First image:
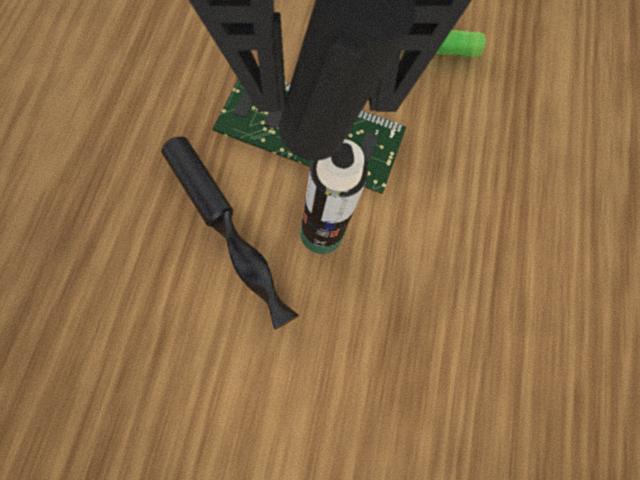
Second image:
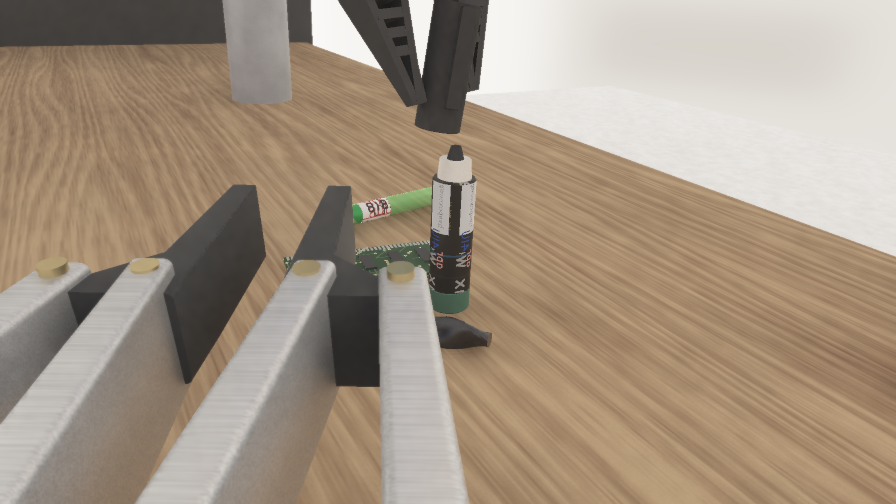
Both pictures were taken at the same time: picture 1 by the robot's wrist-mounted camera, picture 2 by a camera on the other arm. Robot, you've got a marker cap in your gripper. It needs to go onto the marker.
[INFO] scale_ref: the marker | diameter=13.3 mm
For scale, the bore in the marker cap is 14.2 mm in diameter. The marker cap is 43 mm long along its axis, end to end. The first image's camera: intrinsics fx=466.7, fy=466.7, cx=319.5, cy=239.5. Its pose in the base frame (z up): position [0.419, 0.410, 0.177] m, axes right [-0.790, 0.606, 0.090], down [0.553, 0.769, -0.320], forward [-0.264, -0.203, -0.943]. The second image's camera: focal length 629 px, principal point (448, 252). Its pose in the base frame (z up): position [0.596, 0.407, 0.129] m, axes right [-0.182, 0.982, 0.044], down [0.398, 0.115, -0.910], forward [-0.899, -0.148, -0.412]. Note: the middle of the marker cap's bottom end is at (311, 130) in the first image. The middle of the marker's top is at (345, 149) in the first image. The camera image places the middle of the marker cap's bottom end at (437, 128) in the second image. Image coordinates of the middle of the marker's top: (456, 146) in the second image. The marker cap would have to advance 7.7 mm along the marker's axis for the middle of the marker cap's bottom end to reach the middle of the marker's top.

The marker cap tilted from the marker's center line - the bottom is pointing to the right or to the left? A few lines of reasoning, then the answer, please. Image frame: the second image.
Bottom at (437, 128)
30 mm back along its center line: (451, 42)
If it were straight, that would be at (440, 41)
The difference has a component of 11.2 px to the right
At about 2.91 px/mm, that's 11.2 / 2.91 = 3.8 mm
Its upper end leans asin(3.8 / 30) = 7° that way, so its bottom points to the left
So: Left
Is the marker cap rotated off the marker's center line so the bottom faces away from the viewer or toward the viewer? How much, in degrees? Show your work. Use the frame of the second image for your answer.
If it were straight, the marker cap would be seen about 77° from end-on
It's seen about 81° from end-on
Its upper end leans 81 - 77 = 4° away from the viewer, so its bottom points toward the viewer
So: 4° toward
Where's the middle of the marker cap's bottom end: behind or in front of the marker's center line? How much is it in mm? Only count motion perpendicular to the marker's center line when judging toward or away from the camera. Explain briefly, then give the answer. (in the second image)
The second image: bottom at (437, 128), marker at (456, 146)
The first image: bottom at (311, 130), marker at (345, 149)
Let g be the gap along the axis, d the offset away from the second image's camera, and s the offset to the right in the second image
s ≈ -7.3 mm
In the second image it looks 5.8 mm out along the axis: 0.97 g + 0.25 d = 5.8
In the first image it looks 2.1 mm out along the axis: 0.51 g + 0.76 d - 0.4 s = 2.1
Solving: g = 7.6 mm, d = -6.2 mm
So: 6.2 mm in front
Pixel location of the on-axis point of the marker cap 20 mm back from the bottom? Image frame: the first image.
(332, 83)
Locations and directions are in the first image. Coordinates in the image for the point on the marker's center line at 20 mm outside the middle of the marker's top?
(357, 104)
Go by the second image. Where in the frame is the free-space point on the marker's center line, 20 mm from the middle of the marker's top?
(458, 92)
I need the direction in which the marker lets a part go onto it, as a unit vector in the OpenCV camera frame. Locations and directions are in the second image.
[-0.04, 0.91, 0.41]
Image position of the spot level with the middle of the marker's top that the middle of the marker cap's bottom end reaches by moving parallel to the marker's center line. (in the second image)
(436, 149)
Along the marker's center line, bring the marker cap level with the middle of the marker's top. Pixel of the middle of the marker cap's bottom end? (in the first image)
(309, 146)
